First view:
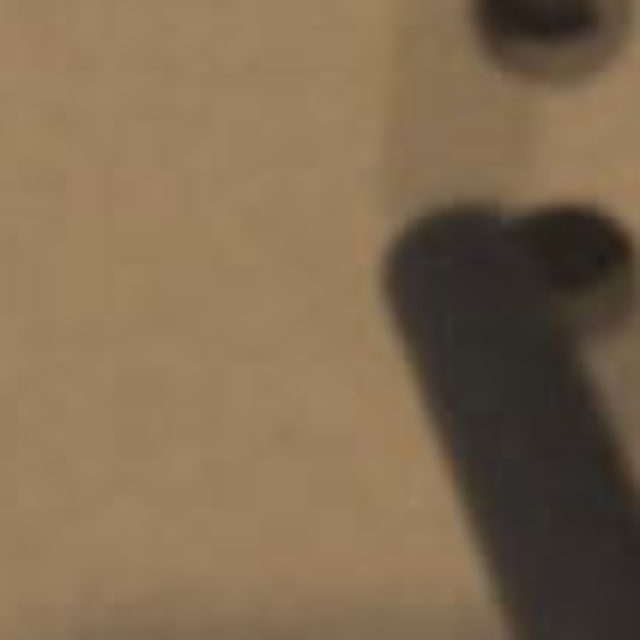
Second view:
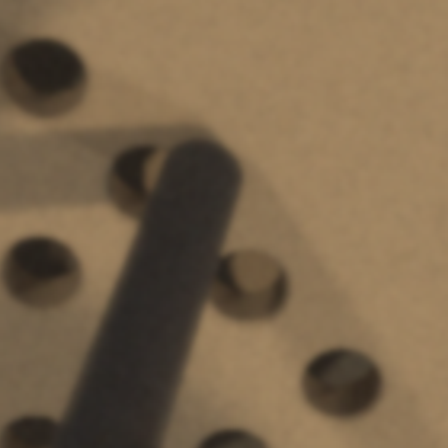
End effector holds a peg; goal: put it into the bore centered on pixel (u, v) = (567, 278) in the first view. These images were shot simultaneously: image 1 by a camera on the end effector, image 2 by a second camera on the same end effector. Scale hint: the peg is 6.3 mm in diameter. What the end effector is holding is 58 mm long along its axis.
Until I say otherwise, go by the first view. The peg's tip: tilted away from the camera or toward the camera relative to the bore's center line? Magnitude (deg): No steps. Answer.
1 deg toward

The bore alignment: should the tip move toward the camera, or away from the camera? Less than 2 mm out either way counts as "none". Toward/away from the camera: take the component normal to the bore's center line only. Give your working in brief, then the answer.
The first view: tip at (456, 275), bore at (567, 278)
The second view: tip at (202, 175), bore at (147, 186)
Let g be the gap along the axis, d the offset away from the first view's camera, and s the offset to the right in the first view
s ≈ -4.6 mm
In the first view it looks -0.4 mm out along the axis: 0.38 g + 0.92 d + 0.04 s = -0.4
In the second view it looks -1.4 mm out along the axis: 0.39 g - 0.62 d + 0.68 s = -1.4
Solving: g = 2.4 mm, d = -1.2 mm
=> none
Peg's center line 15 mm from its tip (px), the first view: (522, 429)
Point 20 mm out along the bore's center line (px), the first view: (579, 485)
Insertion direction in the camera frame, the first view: [-0.10, -0.38, 0.92]
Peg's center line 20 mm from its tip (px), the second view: (153, 314)
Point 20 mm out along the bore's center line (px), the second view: (132, 299)
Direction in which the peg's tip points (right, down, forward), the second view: [0.21, -0.51, 0.84]
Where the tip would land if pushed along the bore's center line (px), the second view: (203, 163)
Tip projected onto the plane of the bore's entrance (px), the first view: (456, 252)

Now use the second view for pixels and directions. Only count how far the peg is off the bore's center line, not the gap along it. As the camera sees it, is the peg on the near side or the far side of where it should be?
the near side

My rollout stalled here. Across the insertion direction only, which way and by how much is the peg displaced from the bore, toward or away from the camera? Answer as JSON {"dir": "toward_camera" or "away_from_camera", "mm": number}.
{"dir": "toward_camera", "mm": 2.4}
